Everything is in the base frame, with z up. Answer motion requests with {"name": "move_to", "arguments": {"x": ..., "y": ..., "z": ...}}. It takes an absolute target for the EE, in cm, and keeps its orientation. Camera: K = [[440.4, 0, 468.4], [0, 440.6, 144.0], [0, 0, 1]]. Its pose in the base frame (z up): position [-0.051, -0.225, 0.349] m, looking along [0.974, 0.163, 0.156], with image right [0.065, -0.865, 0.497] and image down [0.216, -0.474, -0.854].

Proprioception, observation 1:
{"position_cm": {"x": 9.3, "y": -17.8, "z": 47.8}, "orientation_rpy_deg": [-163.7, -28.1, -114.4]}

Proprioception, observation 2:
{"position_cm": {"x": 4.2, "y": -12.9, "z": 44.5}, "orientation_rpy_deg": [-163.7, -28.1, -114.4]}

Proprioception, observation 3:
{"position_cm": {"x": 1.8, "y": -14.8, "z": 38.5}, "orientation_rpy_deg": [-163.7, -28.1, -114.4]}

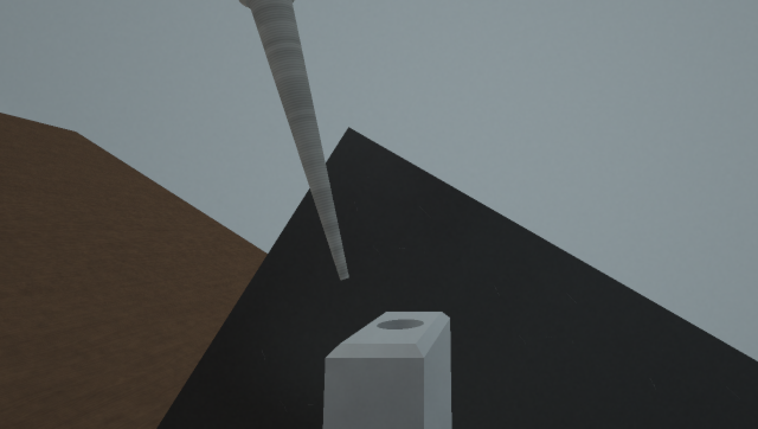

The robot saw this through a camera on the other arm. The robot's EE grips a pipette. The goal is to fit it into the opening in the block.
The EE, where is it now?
{"x": 1.8, "y": -14.8, "z": 38.5}
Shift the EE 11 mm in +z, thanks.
{"name": "move_to", "arguments": {"x": 1.8, "y": -14.8, "z": 39.6}}
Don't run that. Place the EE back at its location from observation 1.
{"name": "move_to", "arguments": {"x": 9.3, "y": -17.8, "z": 47.8}}
